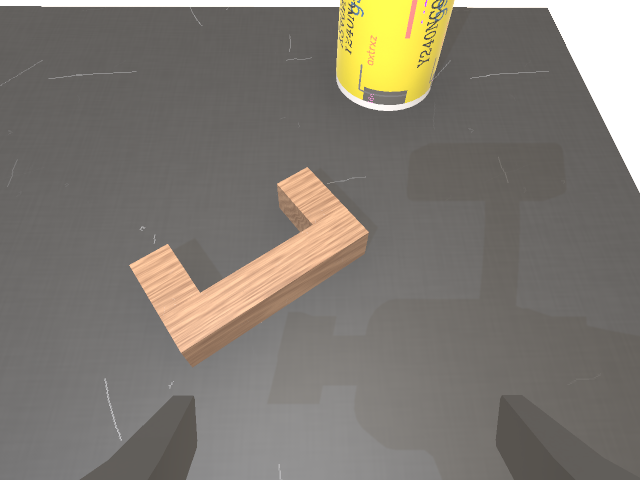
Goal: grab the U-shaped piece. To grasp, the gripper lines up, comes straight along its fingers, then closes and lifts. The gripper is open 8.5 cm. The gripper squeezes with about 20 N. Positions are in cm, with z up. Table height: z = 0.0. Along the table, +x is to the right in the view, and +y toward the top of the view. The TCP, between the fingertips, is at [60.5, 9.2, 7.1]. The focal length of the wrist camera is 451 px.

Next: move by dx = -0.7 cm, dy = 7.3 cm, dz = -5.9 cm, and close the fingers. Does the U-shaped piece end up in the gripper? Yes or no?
No
